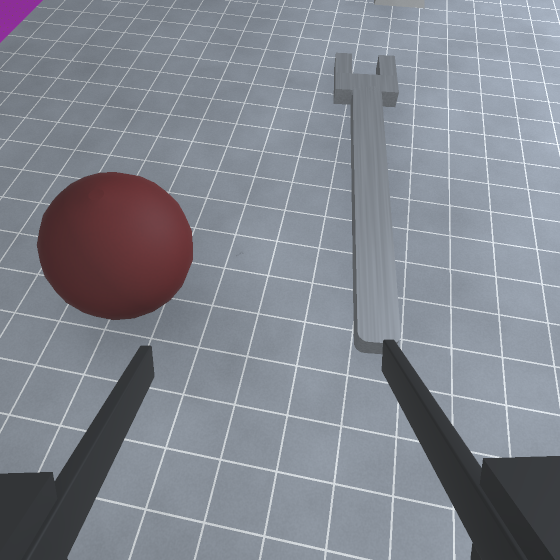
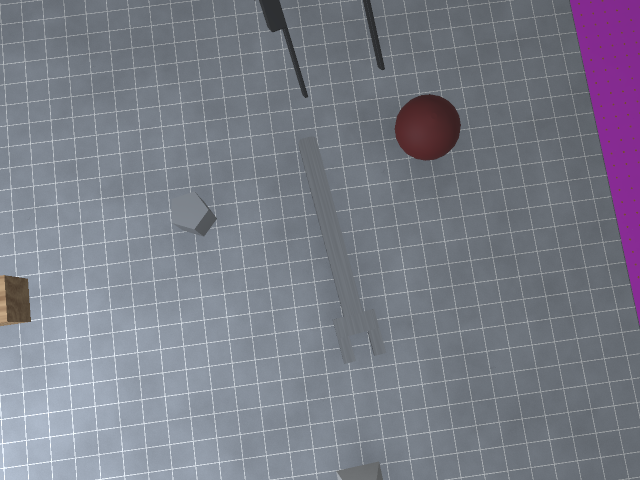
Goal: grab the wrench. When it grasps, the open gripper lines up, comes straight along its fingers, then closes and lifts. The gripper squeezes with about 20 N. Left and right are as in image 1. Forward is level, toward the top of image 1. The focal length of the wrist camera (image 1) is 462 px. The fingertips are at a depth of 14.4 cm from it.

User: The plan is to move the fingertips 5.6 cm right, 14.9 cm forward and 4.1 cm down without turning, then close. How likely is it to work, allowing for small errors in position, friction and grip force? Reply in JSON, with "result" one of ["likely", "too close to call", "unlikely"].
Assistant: {"result": "likely"}

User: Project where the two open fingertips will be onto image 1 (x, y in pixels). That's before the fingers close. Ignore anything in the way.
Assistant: [309, 146] and [433, 145]

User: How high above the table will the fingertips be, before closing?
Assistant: 1.0 cm

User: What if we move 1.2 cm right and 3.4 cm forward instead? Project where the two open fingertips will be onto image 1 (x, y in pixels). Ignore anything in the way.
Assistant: [203, 271] and [403, 267]

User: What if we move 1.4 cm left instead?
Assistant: [110, 360] and [338, 354]
